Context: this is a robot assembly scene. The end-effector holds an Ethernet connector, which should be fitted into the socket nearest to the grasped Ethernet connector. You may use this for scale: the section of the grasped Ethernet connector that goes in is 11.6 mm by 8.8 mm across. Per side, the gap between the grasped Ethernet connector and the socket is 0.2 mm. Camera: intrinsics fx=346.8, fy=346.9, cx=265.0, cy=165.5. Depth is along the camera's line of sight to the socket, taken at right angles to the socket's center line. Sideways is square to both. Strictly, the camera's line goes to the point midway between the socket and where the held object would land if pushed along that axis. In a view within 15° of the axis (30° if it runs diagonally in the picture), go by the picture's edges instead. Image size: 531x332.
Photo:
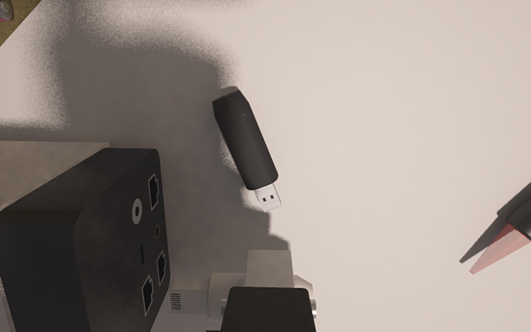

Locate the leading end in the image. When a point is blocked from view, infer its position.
(172, 295)
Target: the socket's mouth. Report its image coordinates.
(147, 295)
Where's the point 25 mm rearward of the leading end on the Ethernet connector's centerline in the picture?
(235, 297)
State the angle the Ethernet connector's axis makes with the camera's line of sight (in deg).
76
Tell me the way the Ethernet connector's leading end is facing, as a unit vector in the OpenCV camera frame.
[-1.00, -0.02, 0.01]
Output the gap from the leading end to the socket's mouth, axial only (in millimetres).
10.2
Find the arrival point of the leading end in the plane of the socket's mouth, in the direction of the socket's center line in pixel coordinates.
(147, 295)
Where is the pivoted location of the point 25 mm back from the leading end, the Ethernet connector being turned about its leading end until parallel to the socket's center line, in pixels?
(235, 297)
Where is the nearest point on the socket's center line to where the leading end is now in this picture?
(172, 295)
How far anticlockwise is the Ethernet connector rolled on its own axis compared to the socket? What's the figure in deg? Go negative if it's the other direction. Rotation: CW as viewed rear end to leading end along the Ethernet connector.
0
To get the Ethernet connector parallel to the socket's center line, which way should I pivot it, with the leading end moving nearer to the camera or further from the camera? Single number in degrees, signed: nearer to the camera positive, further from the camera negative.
0
